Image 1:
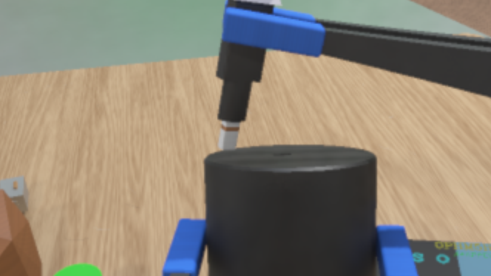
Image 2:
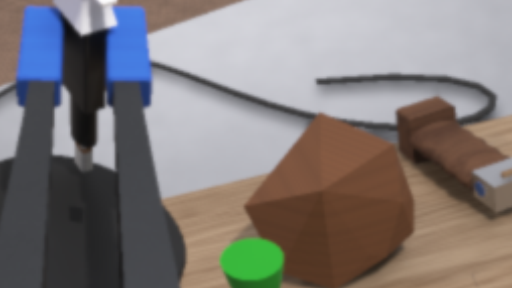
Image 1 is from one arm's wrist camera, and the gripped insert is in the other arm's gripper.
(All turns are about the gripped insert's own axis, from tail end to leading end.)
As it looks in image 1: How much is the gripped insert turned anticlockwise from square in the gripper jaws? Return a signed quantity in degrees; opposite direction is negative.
26.6
